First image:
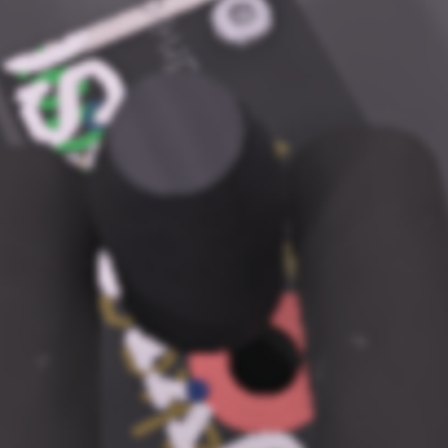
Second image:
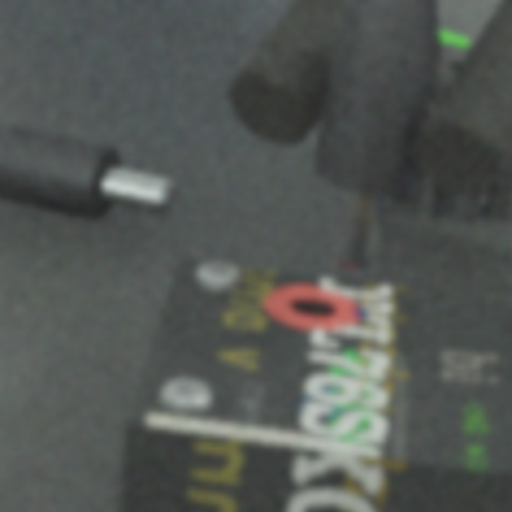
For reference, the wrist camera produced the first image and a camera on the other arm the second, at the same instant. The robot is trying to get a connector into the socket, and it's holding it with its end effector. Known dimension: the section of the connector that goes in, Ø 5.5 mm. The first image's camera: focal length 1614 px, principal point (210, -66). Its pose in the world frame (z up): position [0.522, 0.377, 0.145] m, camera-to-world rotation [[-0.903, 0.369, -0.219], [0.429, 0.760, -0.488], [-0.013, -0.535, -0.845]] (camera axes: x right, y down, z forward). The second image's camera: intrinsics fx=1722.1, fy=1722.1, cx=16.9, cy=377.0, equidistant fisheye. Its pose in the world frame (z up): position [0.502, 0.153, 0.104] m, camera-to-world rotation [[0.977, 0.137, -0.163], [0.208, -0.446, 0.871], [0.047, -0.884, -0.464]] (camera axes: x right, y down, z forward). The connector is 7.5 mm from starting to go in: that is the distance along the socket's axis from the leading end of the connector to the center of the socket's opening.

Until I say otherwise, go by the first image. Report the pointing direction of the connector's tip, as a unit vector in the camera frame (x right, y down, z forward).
[0.06, 0.53, 0.85]

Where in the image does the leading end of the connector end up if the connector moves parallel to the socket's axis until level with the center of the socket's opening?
(213, 353)

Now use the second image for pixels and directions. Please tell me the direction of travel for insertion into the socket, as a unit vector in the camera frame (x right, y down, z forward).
[-0.05, 0.88, 0.46]

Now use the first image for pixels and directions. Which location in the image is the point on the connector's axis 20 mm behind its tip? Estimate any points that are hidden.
(193, 224)

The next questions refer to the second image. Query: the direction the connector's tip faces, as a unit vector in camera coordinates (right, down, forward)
[-0.09, 0.87, 0.48]

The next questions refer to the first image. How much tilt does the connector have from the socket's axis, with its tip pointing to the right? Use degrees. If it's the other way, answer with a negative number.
3

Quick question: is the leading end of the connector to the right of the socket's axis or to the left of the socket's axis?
Left

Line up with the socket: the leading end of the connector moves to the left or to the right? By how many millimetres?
4 mm right

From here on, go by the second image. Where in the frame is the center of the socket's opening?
(313, 307)

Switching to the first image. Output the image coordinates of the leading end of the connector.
(211, 322)

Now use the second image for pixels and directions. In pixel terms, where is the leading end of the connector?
(348, 262)

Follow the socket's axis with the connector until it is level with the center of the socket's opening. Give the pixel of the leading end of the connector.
(340, 319)

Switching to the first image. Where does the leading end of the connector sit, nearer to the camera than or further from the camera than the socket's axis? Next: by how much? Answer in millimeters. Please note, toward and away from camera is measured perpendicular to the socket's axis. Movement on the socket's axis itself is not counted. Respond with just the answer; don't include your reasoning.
1 mm further

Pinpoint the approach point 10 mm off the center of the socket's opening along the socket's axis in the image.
(265, 318)

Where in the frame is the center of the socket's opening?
(264, 360)

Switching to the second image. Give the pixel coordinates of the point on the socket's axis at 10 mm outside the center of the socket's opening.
(323, 231)

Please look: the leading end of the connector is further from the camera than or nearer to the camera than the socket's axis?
Nearer
